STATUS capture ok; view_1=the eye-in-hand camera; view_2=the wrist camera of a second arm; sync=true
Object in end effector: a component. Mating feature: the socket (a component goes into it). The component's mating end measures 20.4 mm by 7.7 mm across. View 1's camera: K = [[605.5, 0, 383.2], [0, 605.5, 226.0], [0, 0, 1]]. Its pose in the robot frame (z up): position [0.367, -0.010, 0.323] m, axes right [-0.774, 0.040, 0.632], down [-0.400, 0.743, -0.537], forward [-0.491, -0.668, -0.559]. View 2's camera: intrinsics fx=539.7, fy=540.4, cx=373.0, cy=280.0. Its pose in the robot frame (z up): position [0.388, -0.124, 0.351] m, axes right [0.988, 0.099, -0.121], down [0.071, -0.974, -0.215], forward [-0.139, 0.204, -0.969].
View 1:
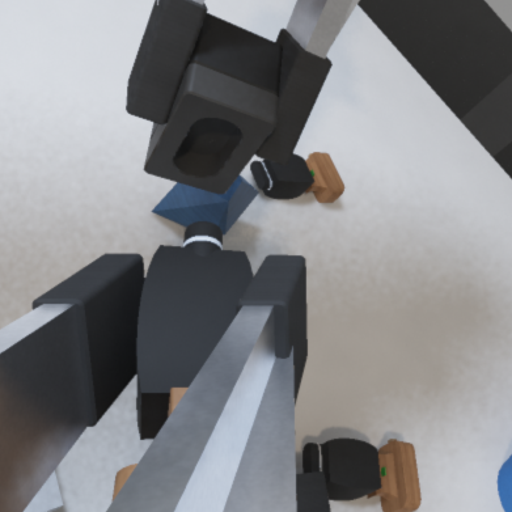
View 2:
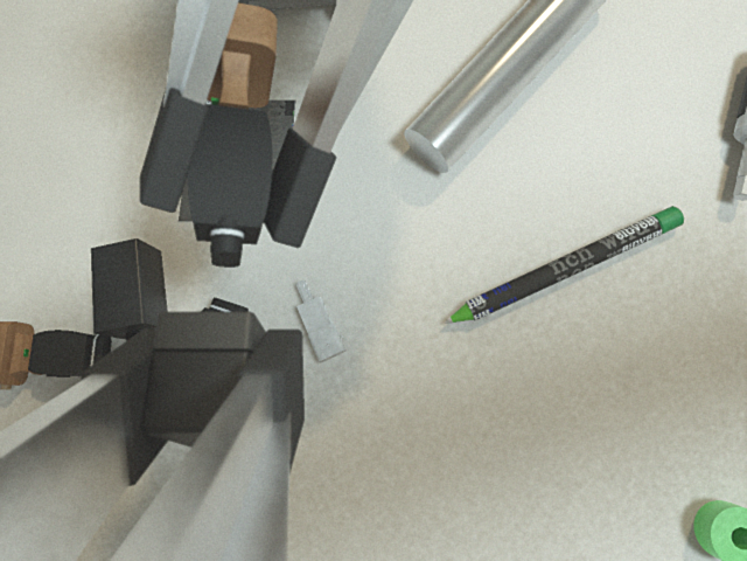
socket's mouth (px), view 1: (206, 150)
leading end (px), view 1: (201, 250)
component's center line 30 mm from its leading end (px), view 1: (192, 378)
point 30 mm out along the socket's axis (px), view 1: (188, 271)
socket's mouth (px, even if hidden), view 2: (225, 333)
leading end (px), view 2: (226, 260)
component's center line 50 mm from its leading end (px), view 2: (235, 81)
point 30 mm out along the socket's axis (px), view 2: (238, 219)
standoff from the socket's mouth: 21.5 mm
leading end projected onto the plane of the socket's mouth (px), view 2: (216, 341)
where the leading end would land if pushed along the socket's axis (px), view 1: (213, 169)
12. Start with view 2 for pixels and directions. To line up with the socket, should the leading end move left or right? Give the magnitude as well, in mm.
right, 1.8 mm
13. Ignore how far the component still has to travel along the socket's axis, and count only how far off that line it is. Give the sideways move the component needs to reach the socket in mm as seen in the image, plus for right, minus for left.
+1.8 mm
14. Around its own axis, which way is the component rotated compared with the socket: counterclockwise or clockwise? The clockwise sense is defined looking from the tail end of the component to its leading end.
counterclockwise
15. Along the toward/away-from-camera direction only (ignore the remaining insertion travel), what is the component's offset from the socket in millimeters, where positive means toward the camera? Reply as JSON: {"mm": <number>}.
{"mm": -7.1}
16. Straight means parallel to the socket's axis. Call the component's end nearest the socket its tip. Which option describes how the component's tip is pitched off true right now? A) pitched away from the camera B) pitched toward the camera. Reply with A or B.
A
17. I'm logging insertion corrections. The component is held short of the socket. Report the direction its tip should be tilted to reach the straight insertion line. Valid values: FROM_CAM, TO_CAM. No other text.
TO_CAM
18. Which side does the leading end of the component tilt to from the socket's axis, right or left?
right
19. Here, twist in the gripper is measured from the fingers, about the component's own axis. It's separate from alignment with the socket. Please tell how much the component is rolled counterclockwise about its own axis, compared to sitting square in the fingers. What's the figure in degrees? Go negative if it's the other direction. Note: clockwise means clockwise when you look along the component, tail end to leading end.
-16
